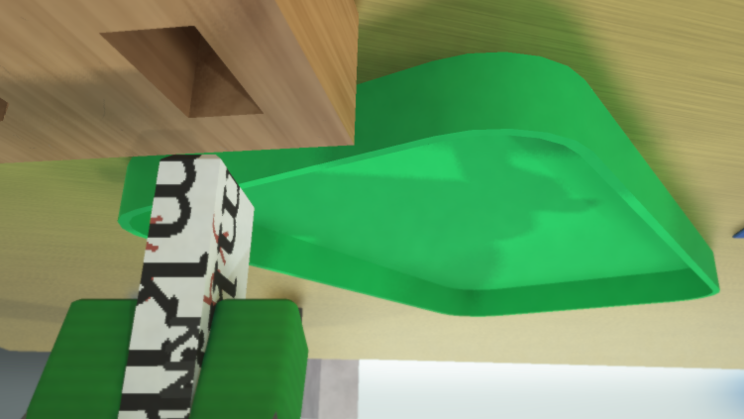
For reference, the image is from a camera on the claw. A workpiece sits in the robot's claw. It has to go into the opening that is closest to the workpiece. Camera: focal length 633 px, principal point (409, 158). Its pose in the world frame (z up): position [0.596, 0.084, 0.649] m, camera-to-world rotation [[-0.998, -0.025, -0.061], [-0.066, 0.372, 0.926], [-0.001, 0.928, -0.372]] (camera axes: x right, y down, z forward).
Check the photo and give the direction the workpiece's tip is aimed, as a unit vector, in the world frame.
[0.01, 0.03, -1.00]
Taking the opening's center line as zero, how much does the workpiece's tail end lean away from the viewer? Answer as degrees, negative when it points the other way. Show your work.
If it were straight, the workpiece would be seen about 71° from end-on
It's seen about 69° from end-on
Its tail end leans 71 - 69 = 2° toward the viewer, so its tip points away from the viewer
Answer: -2
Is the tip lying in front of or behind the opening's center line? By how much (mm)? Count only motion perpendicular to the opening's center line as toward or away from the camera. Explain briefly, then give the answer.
Tip at (212, 178), opening at (191, 78)
Gap along the axis ≈ 8.8 mm
Pushed straight in, it lands at (220, 112)
Its miss has a component of 30.0 px away from the viewer
Scale that way ≈ 3.67 px/mm
Offset = 30.0 / 3.67 = 8.2 mm
Answer: 8.2 mm behind
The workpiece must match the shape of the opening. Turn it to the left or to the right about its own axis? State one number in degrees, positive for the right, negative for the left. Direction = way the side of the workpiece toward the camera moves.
-8
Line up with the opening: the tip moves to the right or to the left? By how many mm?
3.9 mm left
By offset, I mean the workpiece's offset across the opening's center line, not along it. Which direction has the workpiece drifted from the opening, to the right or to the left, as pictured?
It has drifted to the right.
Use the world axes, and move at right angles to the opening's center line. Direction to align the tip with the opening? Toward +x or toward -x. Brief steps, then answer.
Move to the right ≈ -3.9 mm, along [-0.96, 0.27, 0.00]
Move away from the viewer ≈ -8.2 mm, along [0.27, 0.96, 0.00]
x: -3.9 × -0.96 + -8.2 × 0.27 = 1.5 mm
Answer: +x
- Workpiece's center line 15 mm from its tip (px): (197, 303)
